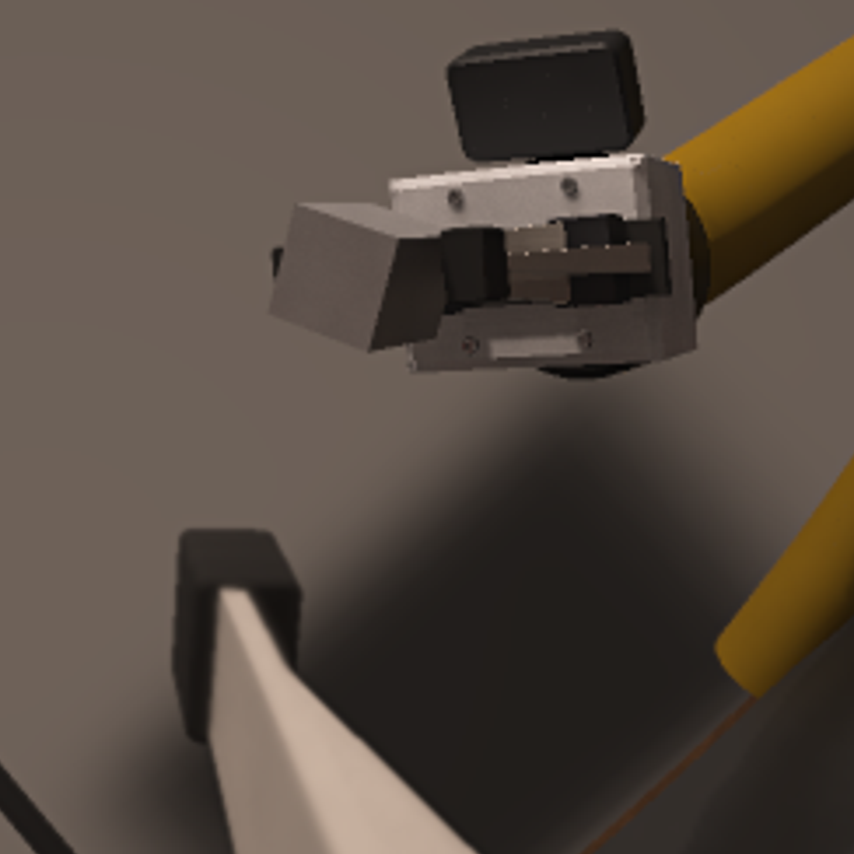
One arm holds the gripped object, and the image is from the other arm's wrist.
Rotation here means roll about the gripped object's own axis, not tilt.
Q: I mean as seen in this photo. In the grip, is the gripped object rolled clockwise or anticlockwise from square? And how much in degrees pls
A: Clockwise, 23°
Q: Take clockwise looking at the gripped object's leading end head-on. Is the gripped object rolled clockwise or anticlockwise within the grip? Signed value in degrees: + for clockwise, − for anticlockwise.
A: 23
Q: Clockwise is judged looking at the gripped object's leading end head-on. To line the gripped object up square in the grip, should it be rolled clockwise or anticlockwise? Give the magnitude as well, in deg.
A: Anticlockwise, 23°
